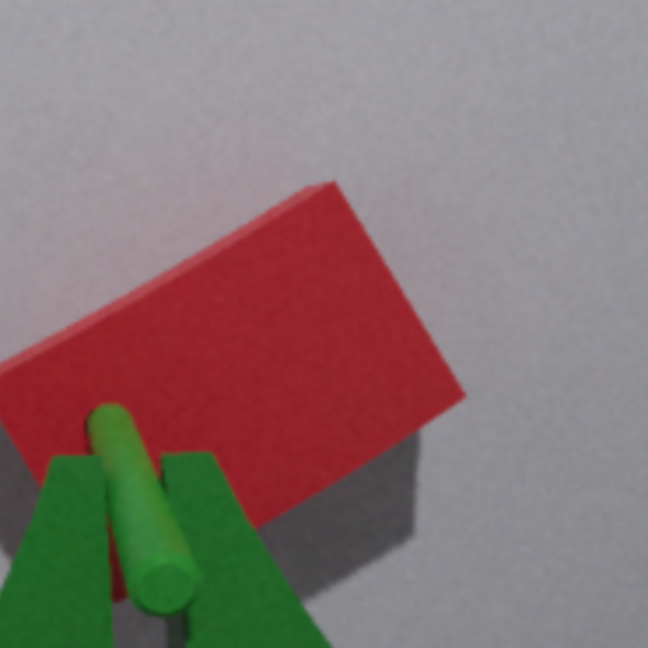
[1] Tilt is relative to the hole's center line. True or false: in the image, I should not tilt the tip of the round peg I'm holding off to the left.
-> True
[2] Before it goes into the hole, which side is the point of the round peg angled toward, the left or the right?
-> It's angled toward the left.
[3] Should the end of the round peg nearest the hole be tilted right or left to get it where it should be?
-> right
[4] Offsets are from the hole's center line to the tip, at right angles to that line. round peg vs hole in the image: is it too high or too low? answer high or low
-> high
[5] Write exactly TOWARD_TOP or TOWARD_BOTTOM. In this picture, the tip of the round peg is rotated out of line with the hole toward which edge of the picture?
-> TOWARD_TOP
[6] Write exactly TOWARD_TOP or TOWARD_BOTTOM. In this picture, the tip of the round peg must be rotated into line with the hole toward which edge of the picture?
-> TOWARD_BOTTOM
